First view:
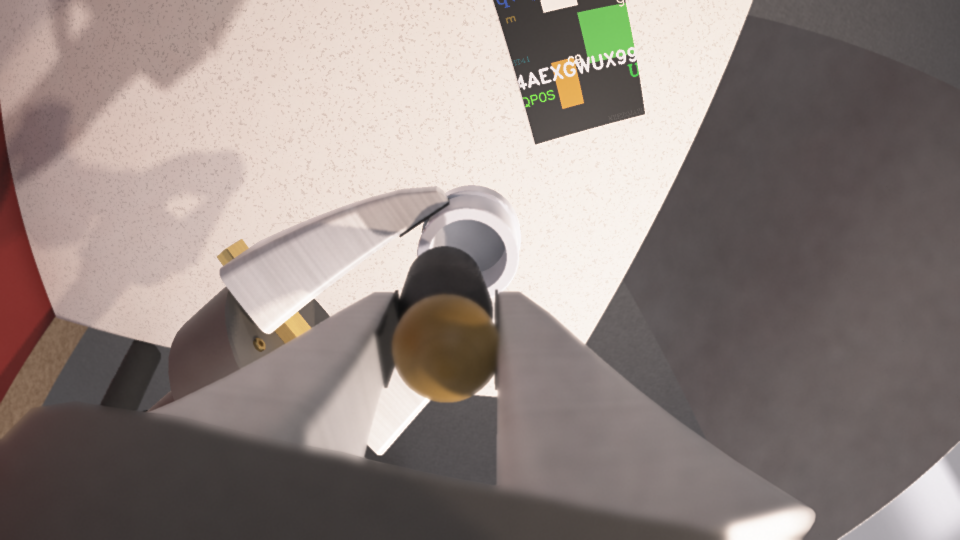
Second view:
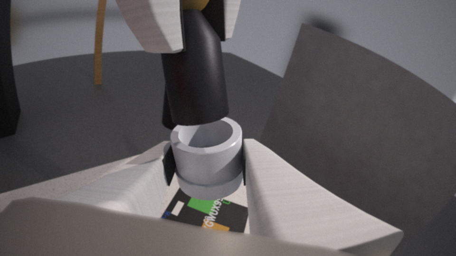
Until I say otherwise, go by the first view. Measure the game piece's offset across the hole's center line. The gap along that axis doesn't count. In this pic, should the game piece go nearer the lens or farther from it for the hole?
Nearer
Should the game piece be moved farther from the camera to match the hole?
No
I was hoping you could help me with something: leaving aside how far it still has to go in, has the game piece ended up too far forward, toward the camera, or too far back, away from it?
back
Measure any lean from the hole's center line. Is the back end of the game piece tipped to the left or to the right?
right
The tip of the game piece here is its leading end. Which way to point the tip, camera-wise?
Toward the camera.
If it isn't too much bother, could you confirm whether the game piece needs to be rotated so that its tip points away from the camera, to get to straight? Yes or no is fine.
No
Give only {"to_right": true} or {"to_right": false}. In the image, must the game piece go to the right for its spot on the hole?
{"to_right": true}
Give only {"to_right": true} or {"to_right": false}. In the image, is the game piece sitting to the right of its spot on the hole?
{"to_right": false}
